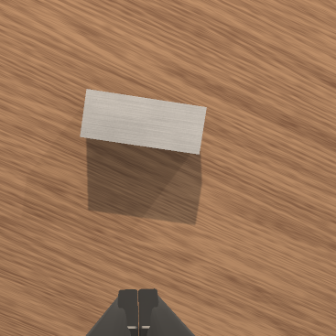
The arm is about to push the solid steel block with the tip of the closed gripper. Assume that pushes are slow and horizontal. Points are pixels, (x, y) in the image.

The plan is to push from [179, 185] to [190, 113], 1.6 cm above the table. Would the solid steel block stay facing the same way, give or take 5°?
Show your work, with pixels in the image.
In the image, it goes mostly up.
The center of mass is at [142, 122].
The push's line passes right of the center of mass.
Pushing up, right of the center of mass, turns it counterclockwise.
Answer: No.
